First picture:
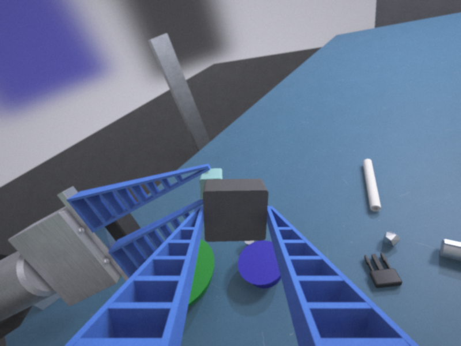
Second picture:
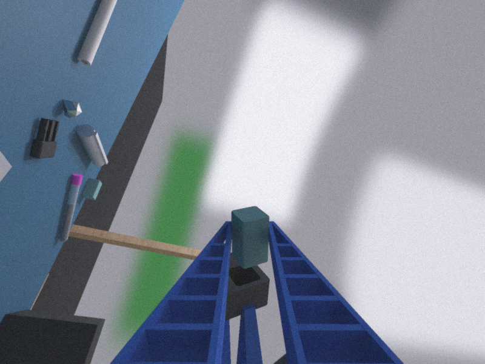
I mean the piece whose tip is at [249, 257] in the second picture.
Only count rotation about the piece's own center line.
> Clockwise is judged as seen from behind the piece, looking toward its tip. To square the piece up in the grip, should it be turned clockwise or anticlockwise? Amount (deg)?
Clockwise, 26°
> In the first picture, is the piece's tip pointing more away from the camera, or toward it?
Toward
